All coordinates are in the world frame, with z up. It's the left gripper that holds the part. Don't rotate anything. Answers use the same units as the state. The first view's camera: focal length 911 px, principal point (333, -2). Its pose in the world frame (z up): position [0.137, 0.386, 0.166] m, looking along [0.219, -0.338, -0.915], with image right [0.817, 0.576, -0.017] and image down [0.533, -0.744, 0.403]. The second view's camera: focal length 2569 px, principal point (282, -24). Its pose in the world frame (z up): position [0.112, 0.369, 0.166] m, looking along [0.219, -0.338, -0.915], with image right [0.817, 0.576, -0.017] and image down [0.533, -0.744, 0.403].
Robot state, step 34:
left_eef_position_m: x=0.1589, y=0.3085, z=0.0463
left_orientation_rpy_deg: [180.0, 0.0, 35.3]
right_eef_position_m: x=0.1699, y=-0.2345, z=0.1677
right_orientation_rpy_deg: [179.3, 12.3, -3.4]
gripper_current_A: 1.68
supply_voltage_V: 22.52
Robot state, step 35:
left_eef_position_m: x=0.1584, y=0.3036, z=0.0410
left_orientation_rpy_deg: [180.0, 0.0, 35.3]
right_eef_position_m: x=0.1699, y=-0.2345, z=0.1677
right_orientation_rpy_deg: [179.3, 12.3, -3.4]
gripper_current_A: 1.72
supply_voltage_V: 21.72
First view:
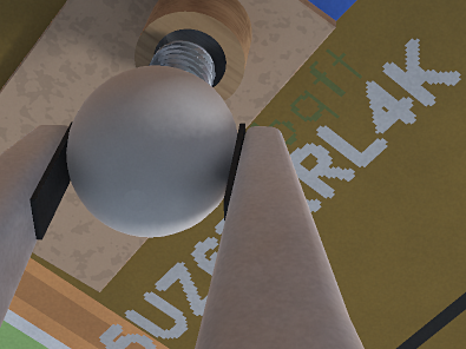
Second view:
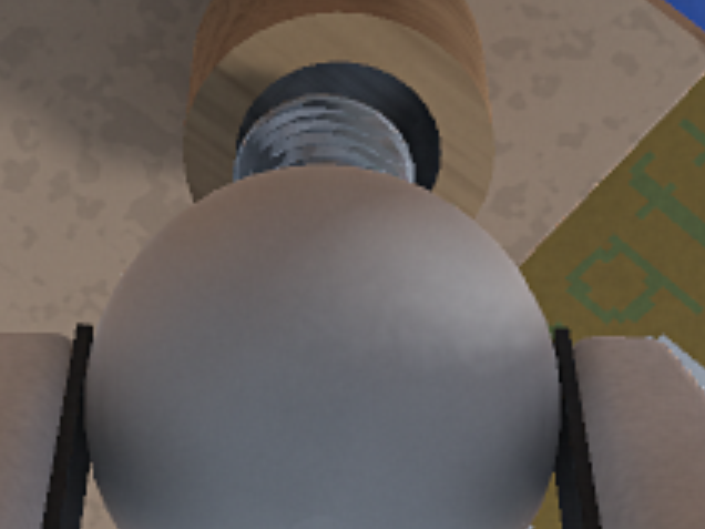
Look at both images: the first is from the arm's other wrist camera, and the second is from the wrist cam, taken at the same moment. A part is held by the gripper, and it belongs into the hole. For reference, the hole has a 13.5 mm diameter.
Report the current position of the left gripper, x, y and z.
x=0.1584, y=0.3036, z=0.0410
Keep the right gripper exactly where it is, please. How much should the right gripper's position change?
x=0.0000, y=0.0000, z=0.0000
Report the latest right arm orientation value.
[179.3, 12.3, -3.4]
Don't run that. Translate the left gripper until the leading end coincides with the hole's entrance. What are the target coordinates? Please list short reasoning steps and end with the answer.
Now at x=0.1584, y=0.3036, z=0.0410
Move by x=0.0004, y=0.0011, z=-0.0011
x: 0.1584 + 0.0004 = 0.1588
y: 0.3036 + 0.0011 = 0.3047
z: 0.0410 - 0.0011 = 0.0399
=> x=0.1588, y=0.3047, z=0.0399
